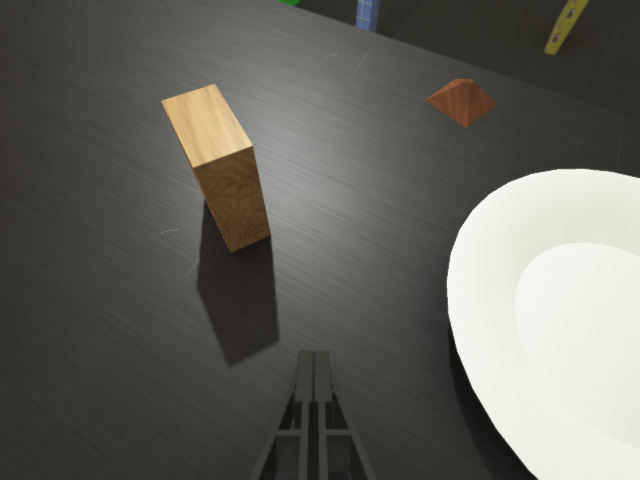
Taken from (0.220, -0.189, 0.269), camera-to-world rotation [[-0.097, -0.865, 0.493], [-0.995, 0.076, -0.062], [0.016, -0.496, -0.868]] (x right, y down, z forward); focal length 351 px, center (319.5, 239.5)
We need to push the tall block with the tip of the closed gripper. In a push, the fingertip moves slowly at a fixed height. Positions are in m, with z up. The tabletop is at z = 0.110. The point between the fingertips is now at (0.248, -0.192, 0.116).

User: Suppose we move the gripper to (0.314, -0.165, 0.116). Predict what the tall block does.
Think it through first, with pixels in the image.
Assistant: The push goes from (313, 362) to (248, 232).
In the image, it goes mostly up.
The center of mass is at (223, 177). Projected to the push's height, it's at (234, 209).
The push's line passes through the center of mass.
Pushing up, through the center of mass, slides it with almost no turn.
Answer: It slides along with almost no turn.
